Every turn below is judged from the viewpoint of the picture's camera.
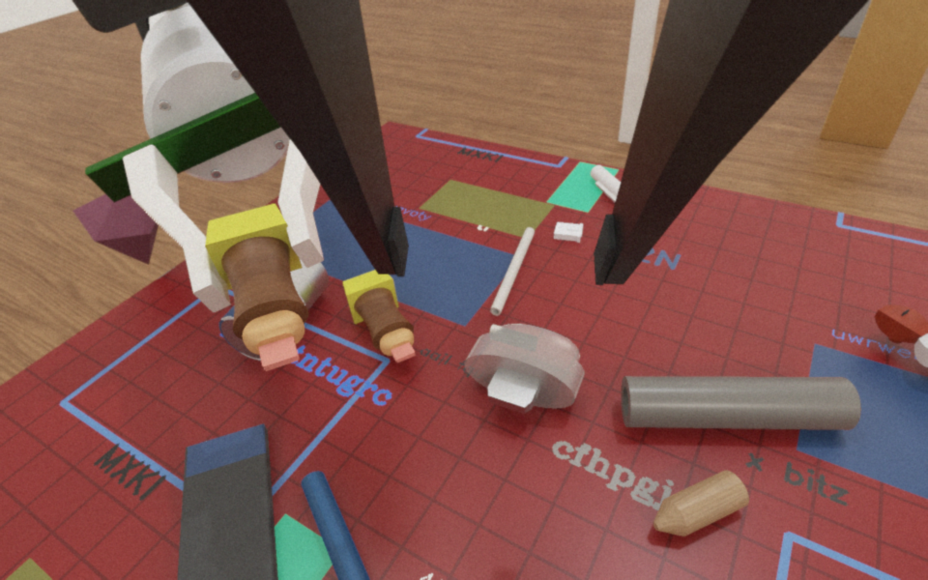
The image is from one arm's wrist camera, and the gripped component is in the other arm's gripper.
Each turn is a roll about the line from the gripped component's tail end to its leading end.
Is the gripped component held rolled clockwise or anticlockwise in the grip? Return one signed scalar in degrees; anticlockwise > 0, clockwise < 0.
-12

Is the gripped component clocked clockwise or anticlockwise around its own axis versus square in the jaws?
Clockwise

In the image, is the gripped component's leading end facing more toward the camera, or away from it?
Toward
